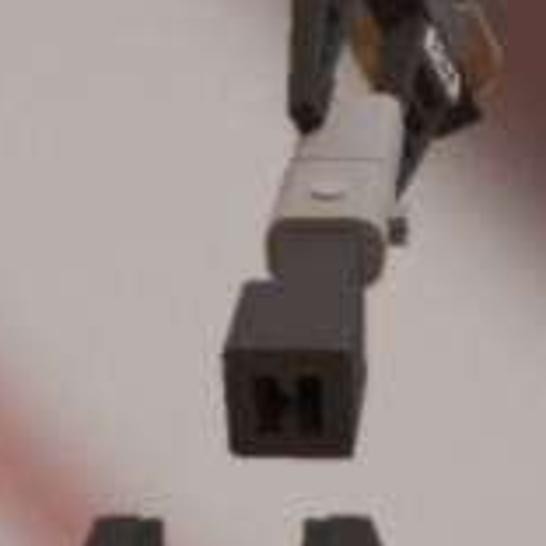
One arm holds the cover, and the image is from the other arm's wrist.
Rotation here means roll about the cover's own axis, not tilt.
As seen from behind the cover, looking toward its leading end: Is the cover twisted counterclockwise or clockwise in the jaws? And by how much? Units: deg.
counterclockwise, 26 degrees

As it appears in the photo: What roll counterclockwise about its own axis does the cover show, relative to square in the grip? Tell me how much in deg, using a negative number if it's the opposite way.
-26

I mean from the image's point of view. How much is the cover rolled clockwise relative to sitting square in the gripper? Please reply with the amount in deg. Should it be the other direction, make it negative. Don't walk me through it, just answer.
26
